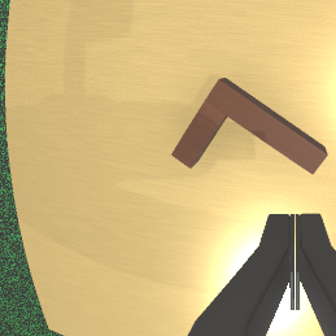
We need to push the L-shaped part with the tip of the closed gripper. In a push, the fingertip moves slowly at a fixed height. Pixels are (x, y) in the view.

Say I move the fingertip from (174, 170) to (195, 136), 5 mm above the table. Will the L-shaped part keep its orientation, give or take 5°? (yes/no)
no
